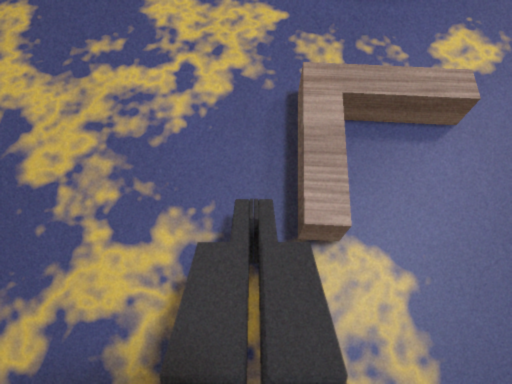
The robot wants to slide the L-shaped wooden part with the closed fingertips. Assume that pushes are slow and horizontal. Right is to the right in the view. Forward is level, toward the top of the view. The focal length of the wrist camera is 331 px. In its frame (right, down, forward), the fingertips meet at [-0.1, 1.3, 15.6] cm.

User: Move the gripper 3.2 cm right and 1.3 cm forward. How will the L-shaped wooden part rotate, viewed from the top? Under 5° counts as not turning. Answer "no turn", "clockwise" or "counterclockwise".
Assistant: counterclockwise
